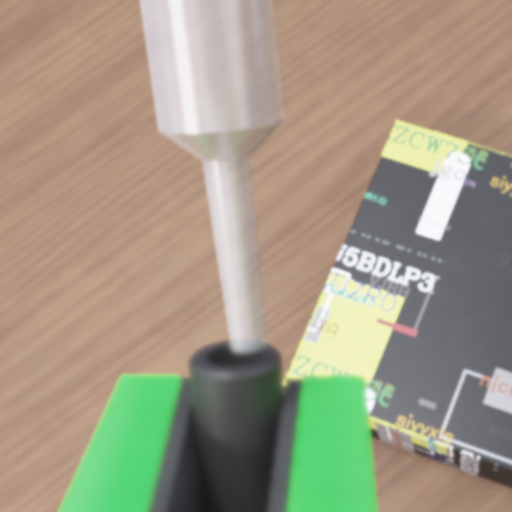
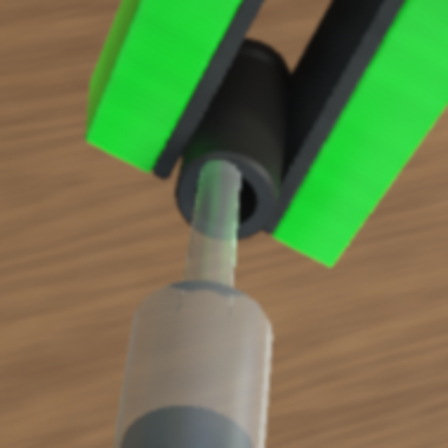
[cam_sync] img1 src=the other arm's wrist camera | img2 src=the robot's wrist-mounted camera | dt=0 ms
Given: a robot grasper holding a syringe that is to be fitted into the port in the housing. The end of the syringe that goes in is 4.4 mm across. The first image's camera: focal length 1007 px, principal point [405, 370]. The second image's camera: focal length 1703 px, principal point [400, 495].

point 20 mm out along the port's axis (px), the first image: [220, 163]
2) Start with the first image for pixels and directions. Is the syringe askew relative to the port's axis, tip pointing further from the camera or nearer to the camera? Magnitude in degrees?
nearer, 5°
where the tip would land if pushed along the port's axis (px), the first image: [250, 368]
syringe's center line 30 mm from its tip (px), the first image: [210, 30]
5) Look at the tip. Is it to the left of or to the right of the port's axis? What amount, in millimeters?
right, 2 mm
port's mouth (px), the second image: [225, 199]
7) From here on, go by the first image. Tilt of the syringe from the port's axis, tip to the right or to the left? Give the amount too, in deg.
right, 3°
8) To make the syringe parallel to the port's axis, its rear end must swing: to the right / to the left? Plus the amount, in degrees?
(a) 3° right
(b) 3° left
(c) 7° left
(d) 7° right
a
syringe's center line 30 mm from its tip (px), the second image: [194, 404]
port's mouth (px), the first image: [234, 355]
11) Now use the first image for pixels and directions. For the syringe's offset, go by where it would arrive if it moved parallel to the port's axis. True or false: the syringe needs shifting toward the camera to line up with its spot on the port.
False
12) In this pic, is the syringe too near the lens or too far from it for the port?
Too near
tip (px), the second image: [220, 175]
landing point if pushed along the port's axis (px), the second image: [222, 161]
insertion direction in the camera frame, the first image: [0.00, 0.91, 0.41]
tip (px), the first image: [249, 346]
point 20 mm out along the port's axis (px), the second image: [204, 324]
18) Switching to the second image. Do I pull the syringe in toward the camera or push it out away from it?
Push it out away from the camera, 4 mm.
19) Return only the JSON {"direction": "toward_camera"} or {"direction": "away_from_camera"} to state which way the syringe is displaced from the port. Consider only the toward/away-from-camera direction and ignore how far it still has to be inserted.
{"direction": "toward_camera"}
